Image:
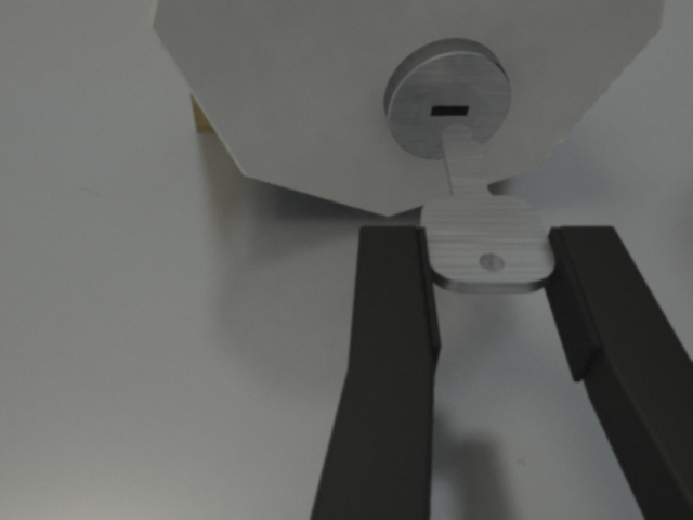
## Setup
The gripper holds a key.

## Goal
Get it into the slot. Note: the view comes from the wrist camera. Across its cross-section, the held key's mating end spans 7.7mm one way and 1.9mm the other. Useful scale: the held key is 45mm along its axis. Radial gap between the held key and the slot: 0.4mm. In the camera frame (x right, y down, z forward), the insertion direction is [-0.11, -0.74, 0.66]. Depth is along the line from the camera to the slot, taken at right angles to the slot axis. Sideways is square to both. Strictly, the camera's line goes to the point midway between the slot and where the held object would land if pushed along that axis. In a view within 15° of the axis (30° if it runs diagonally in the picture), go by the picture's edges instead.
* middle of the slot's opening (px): (449, 110)
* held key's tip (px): (456, 127)
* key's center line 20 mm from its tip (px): (471, 187)
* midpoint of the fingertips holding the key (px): (482, 246)
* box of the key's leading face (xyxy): [450, 123, 462, 131]
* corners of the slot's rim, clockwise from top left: (432, 105), (469, 105), (466, 115), (430, 116)
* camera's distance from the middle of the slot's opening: 13.0 cm
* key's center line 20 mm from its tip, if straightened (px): (481, 189)
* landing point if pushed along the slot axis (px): (450, 110)
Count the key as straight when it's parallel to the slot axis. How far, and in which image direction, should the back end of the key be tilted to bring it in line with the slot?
5° to the right
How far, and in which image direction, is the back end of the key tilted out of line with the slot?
5° to the left
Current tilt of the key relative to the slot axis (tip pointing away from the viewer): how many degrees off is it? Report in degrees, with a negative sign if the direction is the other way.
4
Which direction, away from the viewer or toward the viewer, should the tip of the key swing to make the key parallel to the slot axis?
toward
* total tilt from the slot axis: 6 degrees
